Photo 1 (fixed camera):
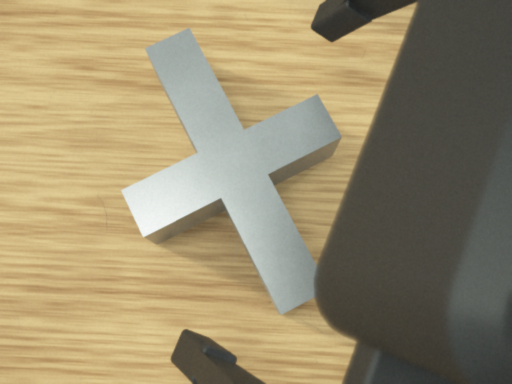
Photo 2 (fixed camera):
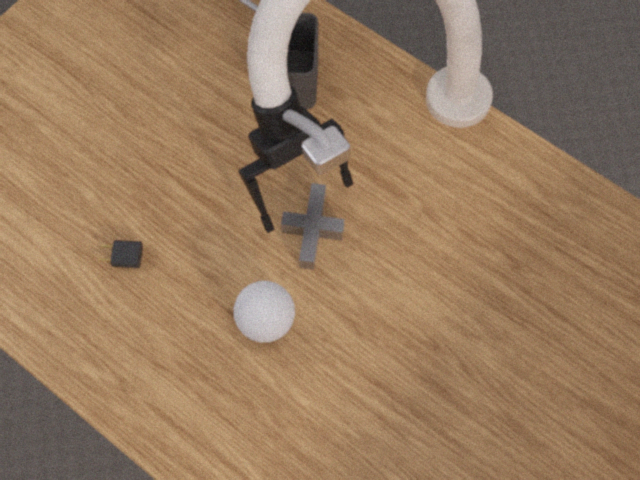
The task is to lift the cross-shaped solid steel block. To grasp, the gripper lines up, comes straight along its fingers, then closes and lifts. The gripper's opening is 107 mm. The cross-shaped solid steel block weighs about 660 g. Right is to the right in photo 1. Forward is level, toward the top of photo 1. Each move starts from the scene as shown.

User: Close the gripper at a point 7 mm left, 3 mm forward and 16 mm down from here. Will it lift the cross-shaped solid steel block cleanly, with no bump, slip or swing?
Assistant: No.

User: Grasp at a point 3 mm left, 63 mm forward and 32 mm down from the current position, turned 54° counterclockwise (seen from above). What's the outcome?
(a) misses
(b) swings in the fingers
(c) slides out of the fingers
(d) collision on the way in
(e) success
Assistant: d

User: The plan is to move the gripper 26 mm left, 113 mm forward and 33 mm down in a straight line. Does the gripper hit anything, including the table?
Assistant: Yes.
